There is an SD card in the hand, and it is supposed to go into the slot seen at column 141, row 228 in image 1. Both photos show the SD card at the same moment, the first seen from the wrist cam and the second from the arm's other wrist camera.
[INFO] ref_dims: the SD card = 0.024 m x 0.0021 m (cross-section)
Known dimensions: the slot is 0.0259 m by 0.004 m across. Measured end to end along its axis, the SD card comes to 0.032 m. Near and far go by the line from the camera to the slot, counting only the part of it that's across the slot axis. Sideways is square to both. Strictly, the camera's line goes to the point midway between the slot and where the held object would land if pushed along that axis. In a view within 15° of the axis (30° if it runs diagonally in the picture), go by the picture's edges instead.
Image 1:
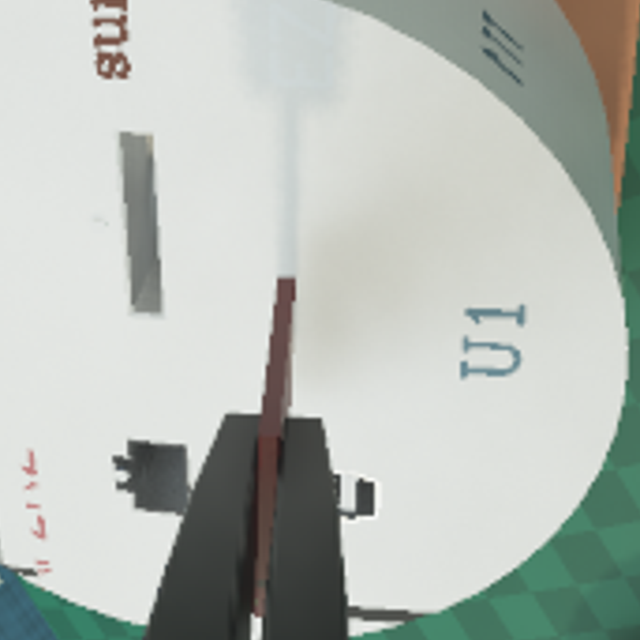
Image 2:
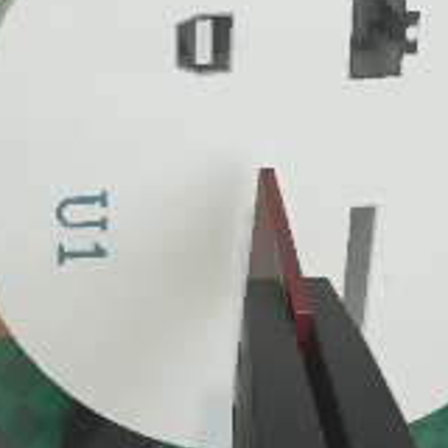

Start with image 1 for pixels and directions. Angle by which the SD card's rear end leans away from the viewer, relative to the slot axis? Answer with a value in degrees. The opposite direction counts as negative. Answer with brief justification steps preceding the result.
If it were straight, the SD card would be seen about 39° from end-on
It's seen about 32° from end-on
Its rear end leans 39 - 32 = 7° toward the viewer, so its leading end points away from the viewer
So: -7
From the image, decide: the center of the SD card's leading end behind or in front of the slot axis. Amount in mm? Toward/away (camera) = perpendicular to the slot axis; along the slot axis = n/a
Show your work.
Image 1: leading end at (283, 363), slot at (141, 228)
Image 2: leading end at (258, 239), slot at (357, 281)
Let g be the gap along the axis, d the offset away from image 1's camera, and s the offset to the right in image 1
s ≈ 21.0 mm
In image 1 it looks 8.5 mm out along the axis: 0.59 g + 0.8 d - 0.08 s = 8.5
In image 2 it looks -12.5 mm out along the axis: 0.59 g - 0.56 d - 0.59 s = -12.5
Solving: g = 7.0 mm, d = 7.6 mm
So: Behind, 7.6 mm
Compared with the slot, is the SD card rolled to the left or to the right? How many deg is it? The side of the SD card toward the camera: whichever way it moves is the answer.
Right, 2°
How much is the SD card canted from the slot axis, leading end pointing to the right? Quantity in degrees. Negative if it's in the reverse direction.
-3
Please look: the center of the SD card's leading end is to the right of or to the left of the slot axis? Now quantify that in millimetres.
Right, 21.0 mm
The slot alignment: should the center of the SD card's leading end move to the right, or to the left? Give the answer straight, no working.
Left
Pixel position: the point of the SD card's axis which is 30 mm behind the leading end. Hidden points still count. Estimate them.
(267, 519)
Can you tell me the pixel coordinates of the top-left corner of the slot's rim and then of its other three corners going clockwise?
(118, 133), (152, 136), (162, 317), (131, 313)
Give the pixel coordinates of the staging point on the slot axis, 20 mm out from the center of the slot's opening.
(100, 328)
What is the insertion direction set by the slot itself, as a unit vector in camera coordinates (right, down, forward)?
[0.10, -0.38, 0.92]
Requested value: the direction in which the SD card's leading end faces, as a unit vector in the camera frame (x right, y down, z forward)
[0.01, -0.28, 0.96]
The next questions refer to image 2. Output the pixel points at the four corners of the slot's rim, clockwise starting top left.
(351, 209), (376, 206), (361, 347), (337, 350)
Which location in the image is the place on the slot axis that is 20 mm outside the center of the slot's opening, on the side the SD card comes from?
(397, 350)
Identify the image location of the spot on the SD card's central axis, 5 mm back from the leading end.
(262, 259)
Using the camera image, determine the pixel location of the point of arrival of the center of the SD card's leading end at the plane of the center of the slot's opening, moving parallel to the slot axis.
(248, 217)
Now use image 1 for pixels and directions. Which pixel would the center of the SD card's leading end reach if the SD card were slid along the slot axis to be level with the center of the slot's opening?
(291, 329)
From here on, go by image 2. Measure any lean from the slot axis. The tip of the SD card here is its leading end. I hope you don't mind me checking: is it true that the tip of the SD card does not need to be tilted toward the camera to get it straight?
Yes
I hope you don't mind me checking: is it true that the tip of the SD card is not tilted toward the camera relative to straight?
No
